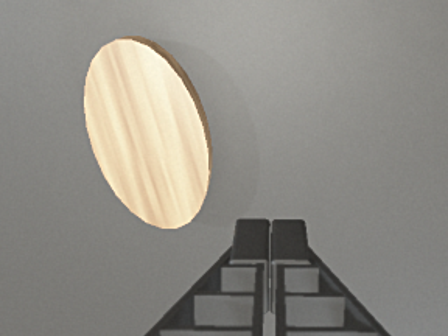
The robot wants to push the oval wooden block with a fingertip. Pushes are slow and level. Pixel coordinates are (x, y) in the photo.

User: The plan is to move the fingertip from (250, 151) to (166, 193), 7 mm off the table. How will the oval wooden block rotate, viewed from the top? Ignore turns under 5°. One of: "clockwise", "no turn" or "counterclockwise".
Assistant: clockwise
